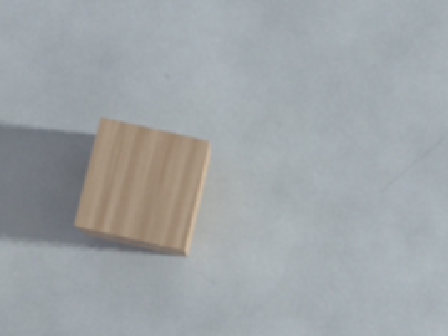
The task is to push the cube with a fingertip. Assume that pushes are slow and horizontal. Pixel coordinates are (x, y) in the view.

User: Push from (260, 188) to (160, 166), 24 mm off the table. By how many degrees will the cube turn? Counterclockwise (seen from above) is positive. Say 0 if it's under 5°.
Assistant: 26
